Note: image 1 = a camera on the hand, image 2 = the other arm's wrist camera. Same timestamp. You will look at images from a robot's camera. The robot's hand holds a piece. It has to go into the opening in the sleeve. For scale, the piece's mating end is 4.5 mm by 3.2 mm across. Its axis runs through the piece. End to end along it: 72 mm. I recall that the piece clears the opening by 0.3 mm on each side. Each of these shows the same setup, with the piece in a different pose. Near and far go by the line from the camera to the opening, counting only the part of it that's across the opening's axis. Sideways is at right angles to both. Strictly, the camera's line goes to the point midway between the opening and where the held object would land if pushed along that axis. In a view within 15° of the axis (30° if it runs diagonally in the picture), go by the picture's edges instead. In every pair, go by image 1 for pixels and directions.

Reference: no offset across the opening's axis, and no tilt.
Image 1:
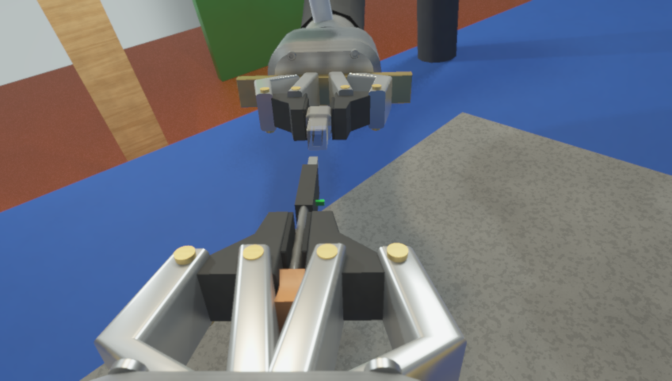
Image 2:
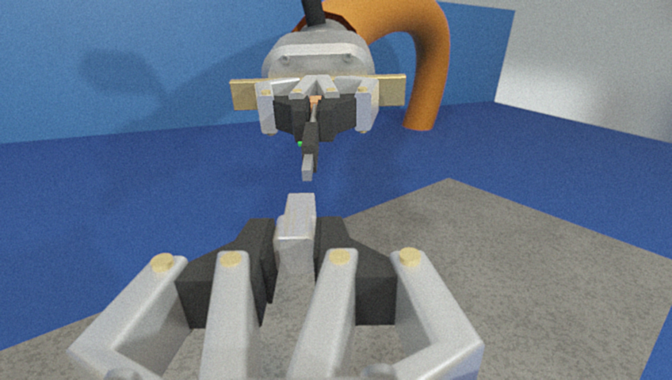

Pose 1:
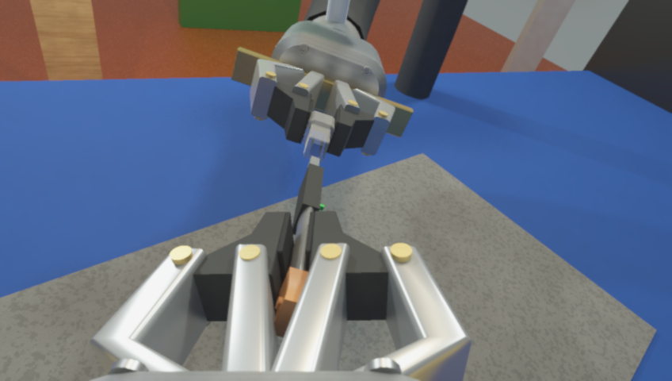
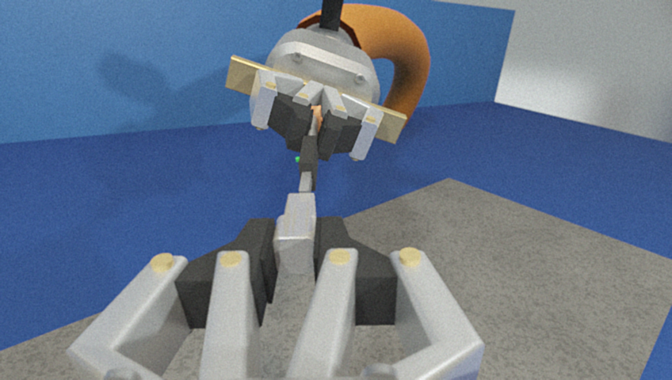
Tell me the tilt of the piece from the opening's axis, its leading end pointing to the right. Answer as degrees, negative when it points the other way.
0

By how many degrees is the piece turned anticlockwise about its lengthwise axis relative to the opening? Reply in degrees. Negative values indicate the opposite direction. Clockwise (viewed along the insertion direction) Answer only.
-1

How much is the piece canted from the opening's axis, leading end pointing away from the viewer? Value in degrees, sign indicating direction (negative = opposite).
0

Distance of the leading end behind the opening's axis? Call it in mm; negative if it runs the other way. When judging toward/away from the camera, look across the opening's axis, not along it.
1

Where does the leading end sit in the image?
(313, 162)

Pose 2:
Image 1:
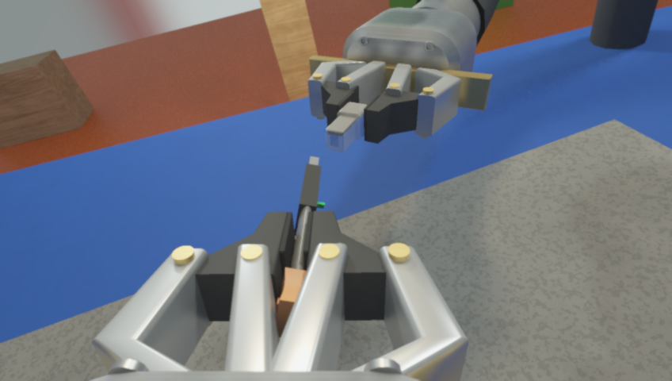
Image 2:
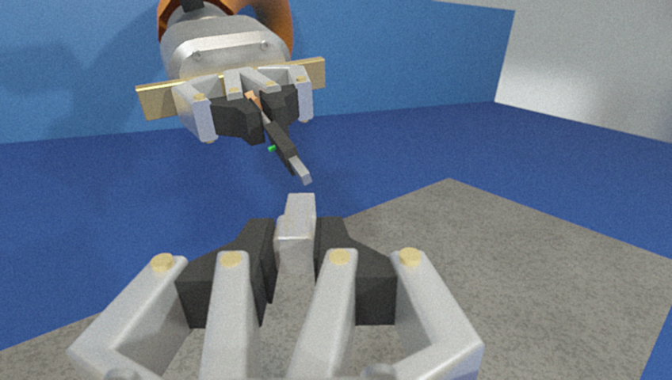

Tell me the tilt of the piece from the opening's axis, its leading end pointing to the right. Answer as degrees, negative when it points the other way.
-16

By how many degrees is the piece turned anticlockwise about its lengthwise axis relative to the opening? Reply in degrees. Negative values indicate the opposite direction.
-13

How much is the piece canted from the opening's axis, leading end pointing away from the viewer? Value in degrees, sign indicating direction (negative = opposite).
21

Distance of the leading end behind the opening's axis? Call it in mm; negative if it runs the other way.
0

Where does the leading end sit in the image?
(313, 162)

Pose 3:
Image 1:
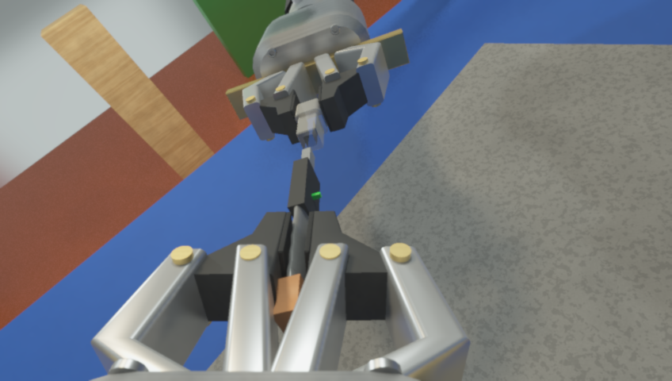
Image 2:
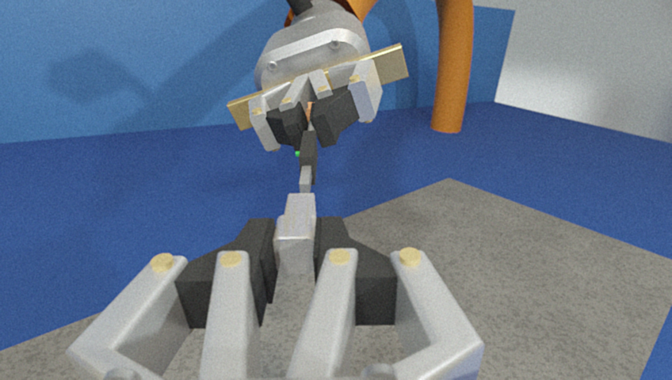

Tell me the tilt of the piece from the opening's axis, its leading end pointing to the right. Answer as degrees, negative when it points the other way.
0

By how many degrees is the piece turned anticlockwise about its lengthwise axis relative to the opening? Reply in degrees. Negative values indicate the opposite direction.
0

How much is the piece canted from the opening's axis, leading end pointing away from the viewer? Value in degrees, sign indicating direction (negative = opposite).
0

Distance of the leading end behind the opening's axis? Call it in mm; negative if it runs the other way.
0

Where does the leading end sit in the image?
(308, 153)
